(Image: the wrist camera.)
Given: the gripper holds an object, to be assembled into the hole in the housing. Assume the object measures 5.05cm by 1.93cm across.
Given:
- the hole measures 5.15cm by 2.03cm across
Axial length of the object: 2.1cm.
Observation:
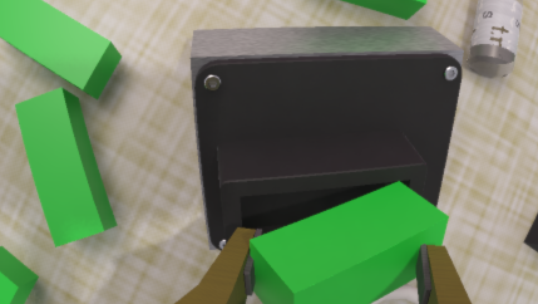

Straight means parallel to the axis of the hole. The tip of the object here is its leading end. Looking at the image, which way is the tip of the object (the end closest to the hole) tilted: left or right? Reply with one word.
left

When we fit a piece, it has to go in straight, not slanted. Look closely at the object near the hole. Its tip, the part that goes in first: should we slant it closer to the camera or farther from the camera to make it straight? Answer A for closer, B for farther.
B

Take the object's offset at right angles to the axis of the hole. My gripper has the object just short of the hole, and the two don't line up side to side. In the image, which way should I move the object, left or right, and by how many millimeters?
Right, 1.3 mm

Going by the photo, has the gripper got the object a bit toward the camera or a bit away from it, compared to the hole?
A bit toward the camera, 1.2 mm.
